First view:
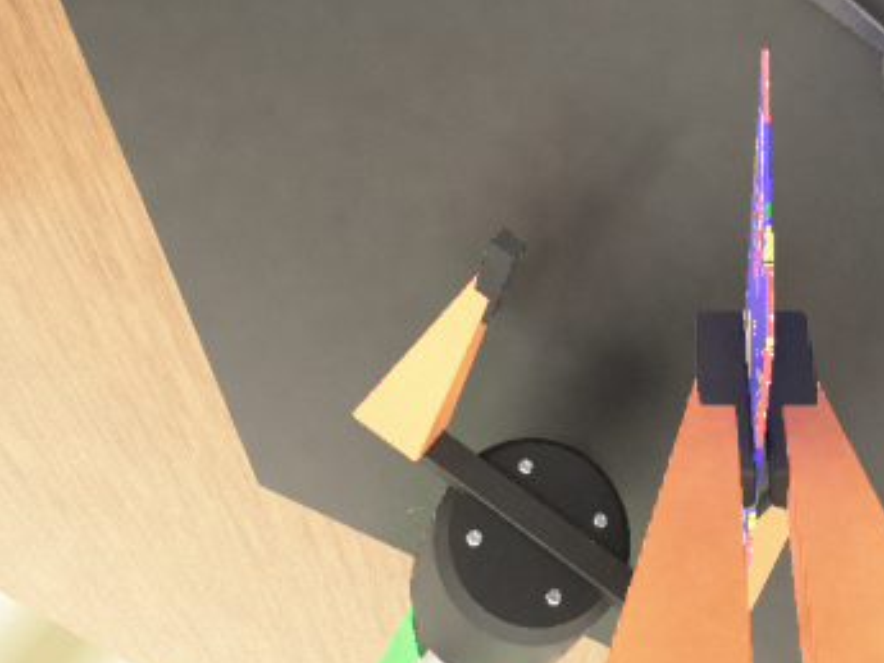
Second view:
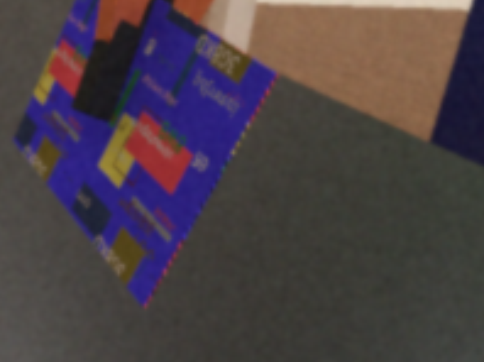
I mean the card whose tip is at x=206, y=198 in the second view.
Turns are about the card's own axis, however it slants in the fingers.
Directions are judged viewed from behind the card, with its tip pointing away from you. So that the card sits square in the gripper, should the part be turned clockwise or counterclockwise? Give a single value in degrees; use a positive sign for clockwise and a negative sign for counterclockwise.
-3

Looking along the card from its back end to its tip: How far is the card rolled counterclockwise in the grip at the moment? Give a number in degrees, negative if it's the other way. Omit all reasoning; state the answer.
-3

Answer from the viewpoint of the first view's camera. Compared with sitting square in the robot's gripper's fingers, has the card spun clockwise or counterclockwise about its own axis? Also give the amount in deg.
3 deg clockwise
